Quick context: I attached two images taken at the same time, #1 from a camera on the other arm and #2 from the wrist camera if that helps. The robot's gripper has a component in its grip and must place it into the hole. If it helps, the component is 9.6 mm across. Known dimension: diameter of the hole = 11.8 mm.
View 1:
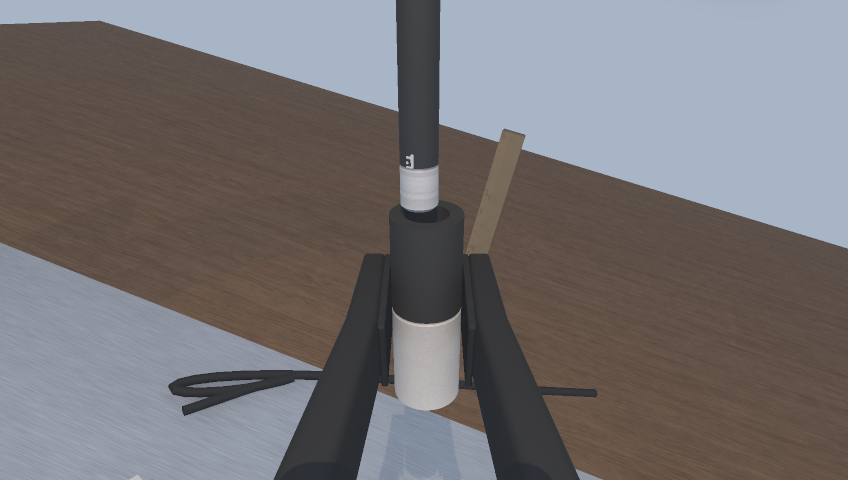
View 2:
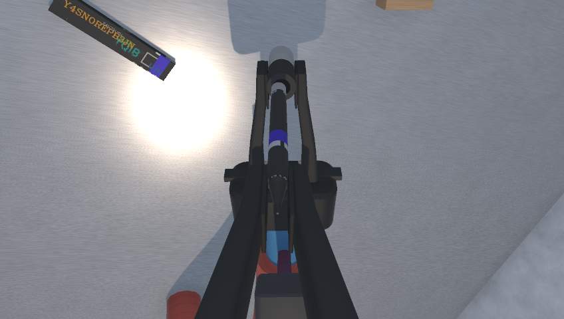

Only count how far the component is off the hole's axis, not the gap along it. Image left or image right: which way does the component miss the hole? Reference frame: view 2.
Image left
